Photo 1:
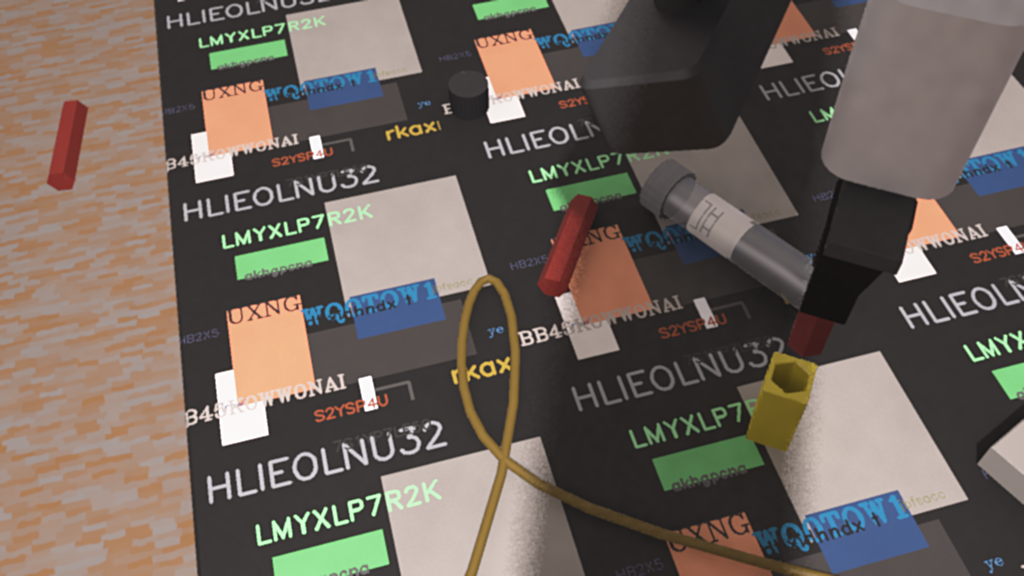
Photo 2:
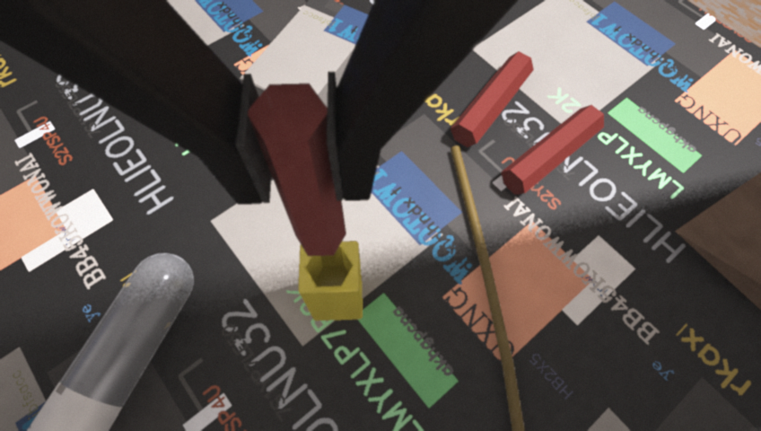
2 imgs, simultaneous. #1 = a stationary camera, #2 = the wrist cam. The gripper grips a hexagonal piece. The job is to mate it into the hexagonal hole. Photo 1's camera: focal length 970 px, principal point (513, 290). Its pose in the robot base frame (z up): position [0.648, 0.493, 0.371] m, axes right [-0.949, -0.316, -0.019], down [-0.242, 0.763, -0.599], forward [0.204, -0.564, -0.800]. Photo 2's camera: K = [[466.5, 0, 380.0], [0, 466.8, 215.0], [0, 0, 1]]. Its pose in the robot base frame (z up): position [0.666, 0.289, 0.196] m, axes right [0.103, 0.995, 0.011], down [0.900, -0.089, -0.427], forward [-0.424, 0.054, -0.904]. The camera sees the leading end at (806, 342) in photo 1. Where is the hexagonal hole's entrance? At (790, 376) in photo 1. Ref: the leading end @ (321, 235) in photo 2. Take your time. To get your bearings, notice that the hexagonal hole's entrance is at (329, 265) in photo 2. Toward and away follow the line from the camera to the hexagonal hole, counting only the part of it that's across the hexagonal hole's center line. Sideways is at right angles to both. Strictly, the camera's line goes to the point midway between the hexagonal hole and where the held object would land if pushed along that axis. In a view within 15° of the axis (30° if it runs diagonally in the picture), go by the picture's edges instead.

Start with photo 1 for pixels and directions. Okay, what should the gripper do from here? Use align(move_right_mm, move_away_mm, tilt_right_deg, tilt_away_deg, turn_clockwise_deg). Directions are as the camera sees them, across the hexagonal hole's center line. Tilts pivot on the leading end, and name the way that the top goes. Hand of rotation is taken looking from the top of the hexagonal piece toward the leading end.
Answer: align(-0.5, -0.1, 0, 0, 0)
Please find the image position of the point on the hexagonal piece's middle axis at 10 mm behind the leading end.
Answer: (812, 326)
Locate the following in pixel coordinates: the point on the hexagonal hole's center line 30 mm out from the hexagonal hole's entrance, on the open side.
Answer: (808, 332)
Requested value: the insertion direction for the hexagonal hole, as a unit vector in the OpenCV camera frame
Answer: [0.02, 0.60, 0.80]
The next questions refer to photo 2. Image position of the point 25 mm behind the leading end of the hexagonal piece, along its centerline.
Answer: (309, 190)
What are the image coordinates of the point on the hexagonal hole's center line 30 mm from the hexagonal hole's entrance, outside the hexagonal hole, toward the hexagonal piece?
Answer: (318, 227)
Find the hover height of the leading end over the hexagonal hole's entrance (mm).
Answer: 24
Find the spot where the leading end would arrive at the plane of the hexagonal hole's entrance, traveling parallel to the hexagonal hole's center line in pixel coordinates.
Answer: (328, 264)
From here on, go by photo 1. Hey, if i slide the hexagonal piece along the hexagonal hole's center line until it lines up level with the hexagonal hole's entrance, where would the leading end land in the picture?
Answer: (792, 377)
